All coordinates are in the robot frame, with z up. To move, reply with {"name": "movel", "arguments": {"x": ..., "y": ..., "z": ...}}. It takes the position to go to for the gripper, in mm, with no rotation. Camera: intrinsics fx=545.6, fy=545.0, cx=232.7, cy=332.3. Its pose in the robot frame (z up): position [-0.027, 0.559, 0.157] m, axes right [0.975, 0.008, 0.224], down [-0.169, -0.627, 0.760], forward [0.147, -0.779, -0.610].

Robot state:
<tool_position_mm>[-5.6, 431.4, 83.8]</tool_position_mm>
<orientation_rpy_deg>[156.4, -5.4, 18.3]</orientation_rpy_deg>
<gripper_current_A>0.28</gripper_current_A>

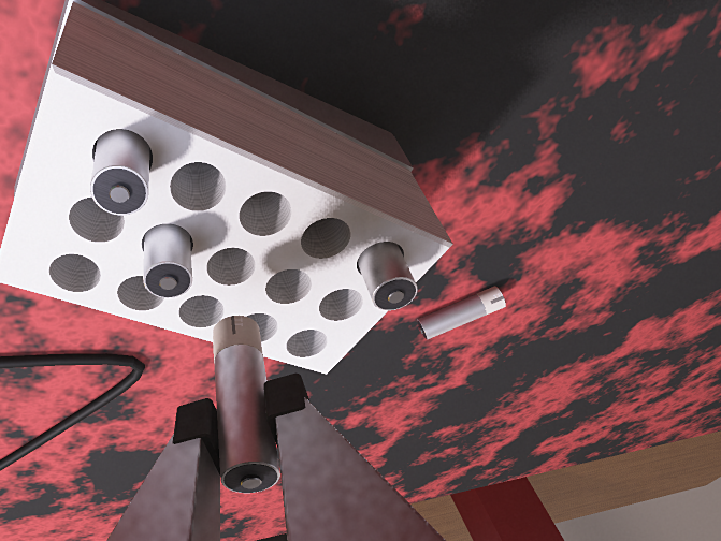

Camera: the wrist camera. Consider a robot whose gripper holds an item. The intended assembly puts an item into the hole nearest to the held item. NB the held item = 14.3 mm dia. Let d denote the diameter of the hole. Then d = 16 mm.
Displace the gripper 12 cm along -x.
{"name": "movel", "arguments": {"x": -125.6, "y": 431.4, "z": 83.8}}

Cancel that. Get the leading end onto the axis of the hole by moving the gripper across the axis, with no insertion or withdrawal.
{"name": "movel", "arguments": {"x": -4.9, "y": 436.3, "z": 83.5}}
